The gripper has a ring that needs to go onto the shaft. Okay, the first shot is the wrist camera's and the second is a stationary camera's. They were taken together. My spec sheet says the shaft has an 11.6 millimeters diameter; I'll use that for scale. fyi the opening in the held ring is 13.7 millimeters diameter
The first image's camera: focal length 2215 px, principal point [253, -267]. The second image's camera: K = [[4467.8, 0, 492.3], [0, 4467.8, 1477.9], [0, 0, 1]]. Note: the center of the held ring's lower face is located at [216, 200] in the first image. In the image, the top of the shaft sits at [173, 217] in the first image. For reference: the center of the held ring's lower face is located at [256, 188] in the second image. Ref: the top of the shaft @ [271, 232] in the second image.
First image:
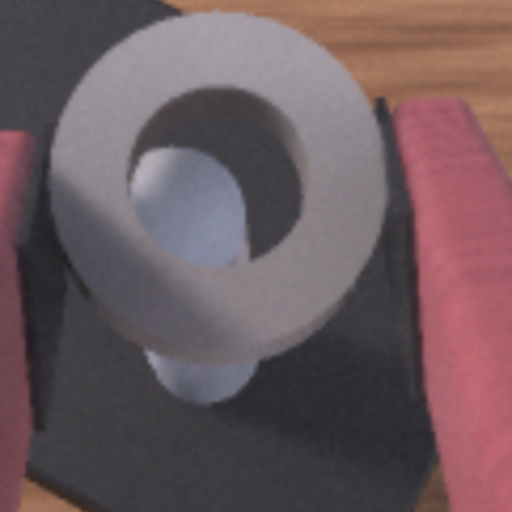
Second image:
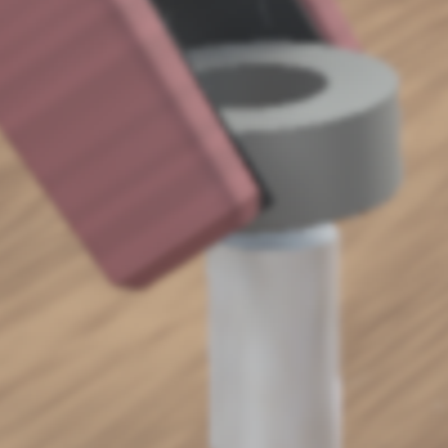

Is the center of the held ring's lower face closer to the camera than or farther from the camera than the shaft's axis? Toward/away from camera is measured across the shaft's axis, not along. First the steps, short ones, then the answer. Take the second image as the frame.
The second image: leading end at [256, 188], shaft at [271, 232]
The first image: leading end at [216, 200], shaft at [173, 217]
Let g be the gap along the axis, d the offset away from the second image's camera, and s the offset to the right in the second image
s ≈ -1.2 mm
In the second image it looks 3.7 mm out along the axis: 0.96 g + 0.27 d = 3.7
In the first image it looks 3.6 mm across the axis (right is positive): -0.99 d - 0.17 s = 3.6
Solving: g = 4.8 mm, d = -3.4 mm
Answer: Closer

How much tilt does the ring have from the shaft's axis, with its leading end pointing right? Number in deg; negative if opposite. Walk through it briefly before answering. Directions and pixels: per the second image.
Leading end at [256, 188]
10 mm back along its center line: [249, 73]
If it were straight, that would be at [254, 71]
The difference has a component of 4.9 px left
At about 11.64 px/mm, that's 4.9 / 11.64 = 0.4 mm
Its top leans asin(0.4 / 10) = 2° that way, so its leading end points right
Answer: 2

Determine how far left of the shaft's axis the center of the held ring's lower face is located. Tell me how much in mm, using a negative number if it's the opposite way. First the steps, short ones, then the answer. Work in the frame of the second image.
Leading end at [256, 188], shaft at [271, 232]
Gap along the axis ≈ 4.9 mm
Pushed straight on, it lands at [257, 244]
Its miss has a component of 14.2 px left
Scale that way ≈ 11.36 px/mm
Offset = 14.2 / 11.36 = 1.2 mm
Answer: 1.2

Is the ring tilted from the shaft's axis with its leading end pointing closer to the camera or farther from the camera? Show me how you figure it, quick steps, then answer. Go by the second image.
Leading end at [256, 188]
10 mm back along its center line: [249, 73]
If it were straight, that would be at [254, 71]
The difference has a component of 1.2 px closer to the camera
At about 2.91 px/mm, that's 1.2 / 2.91 = 0.4 mm
Its top leans asin(0.4 / 10) = 2° that way, so its leading end points farther from the camera
Answer: Farther
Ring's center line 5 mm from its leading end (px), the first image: [218, 186]
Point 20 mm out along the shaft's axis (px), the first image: [158, 155]
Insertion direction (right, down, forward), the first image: [0.02, 0.42, 0.91]
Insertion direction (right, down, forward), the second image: [-0.01, 0.85, 0.52]
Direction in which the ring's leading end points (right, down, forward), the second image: [0.03, 0.83, 0.55]
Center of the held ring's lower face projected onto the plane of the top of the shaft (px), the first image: [219, 214]
